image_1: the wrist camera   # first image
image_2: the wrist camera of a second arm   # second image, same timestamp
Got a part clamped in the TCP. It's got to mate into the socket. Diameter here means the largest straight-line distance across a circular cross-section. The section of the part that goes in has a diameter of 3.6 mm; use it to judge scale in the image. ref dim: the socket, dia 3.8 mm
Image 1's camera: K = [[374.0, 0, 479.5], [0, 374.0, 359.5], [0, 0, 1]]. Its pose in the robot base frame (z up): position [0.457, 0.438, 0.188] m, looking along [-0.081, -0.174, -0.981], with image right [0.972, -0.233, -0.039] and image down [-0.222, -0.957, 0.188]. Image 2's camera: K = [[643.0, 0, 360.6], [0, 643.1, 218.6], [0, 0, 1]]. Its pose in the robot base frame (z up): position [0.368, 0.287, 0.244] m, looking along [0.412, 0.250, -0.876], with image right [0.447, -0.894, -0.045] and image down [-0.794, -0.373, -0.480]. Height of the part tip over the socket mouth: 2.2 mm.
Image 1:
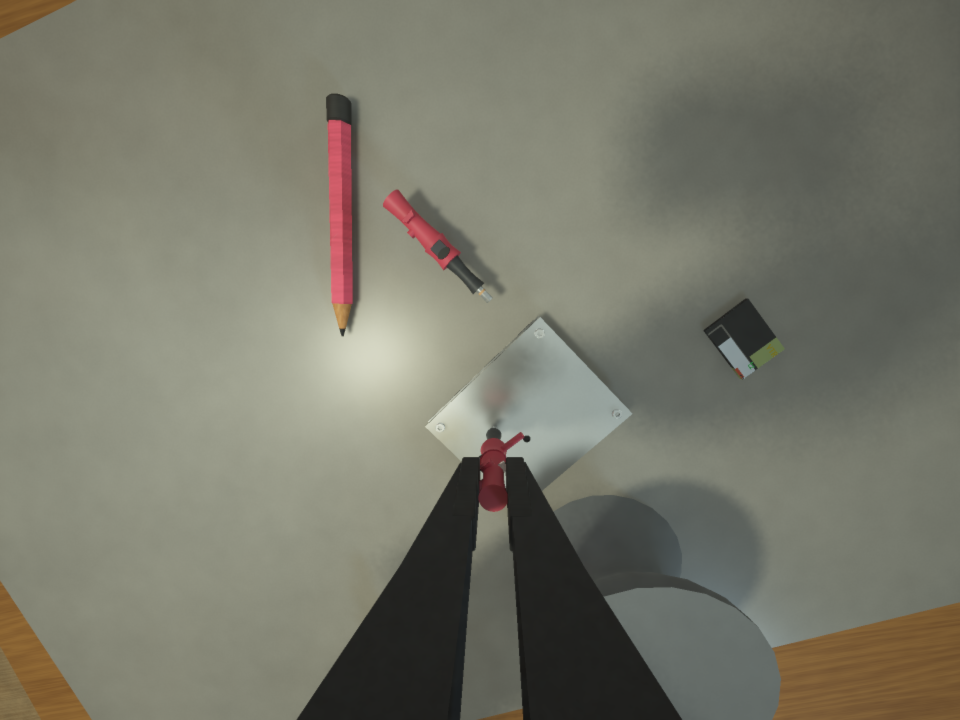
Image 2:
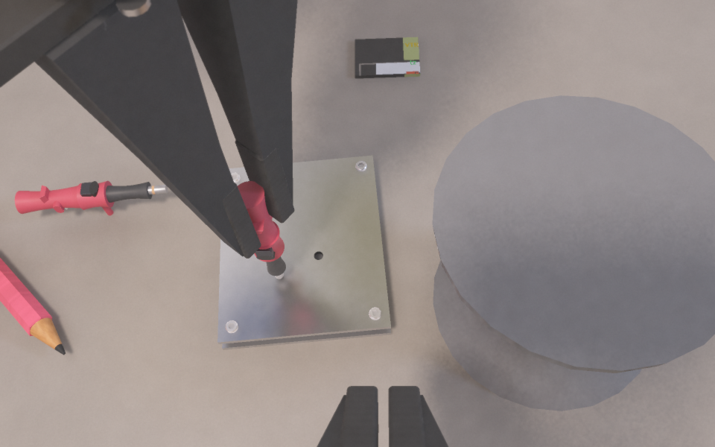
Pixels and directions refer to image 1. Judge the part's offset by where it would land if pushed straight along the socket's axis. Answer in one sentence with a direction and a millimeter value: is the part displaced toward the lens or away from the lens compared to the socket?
It is displaced 7.5 mm toward the lens.
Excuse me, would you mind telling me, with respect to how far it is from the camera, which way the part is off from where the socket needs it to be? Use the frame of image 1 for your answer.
Too near the camera
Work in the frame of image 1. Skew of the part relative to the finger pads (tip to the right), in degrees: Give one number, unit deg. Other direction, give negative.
0
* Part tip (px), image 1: (493,429)
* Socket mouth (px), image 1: (526,438)
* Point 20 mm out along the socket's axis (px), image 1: (530,456)
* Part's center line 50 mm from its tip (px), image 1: (493,480)
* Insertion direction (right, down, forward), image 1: [0.04, -0.19, 0.98]
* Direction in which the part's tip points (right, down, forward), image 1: [0.04, -0.19, 0.98]
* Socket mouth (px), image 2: (318,255)
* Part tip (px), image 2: (279,274)
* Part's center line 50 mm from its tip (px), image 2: (255,213)
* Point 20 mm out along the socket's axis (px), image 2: (313,232)
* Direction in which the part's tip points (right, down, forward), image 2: [0.05, 0.48, 0.88]
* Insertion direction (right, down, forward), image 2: [0.05, 0.48, 0.88]
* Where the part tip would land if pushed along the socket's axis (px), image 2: (280,277)
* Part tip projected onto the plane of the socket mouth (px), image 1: (493,427)
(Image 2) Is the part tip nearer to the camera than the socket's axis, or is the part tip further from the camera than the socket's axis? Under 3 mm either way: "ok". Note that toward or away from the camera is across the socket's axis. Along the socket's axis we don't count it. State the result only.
Nearer
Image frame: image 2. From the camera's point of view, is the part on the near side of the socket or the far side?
The near side.
